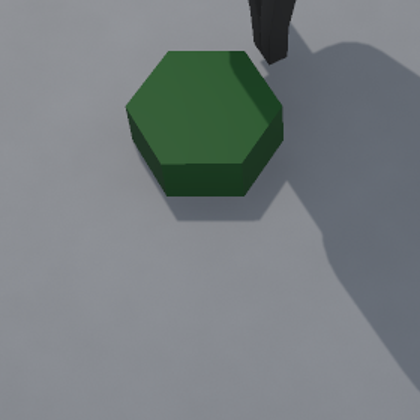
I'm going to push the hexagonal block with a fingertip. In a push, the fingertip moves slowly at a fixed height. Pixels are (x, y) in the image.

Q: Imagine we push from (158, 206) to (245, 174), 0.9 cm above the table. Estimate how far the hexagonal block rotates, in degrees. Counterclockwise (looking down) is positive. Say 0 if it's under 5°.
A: 39
